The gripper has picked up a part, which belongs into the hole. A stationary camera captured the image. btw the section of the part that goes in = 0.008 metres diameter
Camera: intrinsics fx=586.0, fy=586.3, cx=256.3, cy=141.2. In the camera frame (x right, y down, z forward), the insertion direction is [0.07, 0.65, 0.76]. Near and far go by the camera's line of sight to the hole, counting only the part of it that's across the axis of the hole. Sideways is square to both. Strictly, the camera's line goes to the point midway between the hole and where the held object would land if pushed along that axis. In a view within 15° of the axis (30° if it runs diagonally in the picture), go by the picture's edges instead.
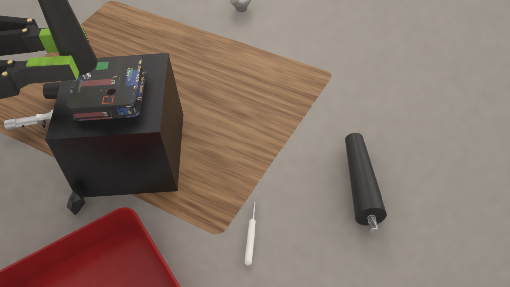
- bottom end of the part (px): (86,76)
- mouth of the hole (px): (110,91)
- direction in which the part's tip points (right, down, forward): [0.11, 0.65, 0.76]
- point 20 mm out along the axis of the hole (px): (105,76)
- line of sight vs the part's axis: 51.4 degrees
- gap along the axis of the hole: 13.8 mm
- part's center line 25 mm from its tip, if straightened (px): (78,56)
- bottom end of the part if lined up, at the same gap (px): (106,81)
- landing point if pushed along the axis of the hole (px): (90,86)

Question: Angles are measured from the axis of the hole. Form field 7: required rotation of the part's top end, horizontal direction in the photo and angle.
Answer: Right, 1.9°

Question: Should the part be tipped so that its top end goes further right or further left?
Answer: right

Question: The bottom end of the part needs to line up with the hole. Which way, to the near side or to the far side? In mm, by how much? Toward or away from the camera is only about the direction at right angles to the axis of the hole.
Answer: 15.6 mm to the near side

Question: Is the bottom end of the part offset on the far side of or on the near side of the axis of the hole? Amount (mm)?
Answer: 15.6 mm to the far side

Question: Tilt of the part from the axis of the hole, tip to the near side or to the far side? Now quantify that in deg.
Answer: 0.9 degrees to the near side
